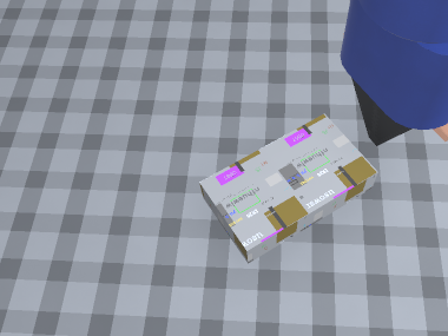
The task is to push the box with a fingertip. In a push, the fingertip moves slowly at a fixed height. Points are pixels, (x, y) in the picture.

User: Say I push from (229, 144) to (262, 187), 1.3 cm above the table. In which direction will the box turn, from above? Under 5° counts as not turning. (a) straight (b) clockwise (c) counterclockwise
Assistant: c
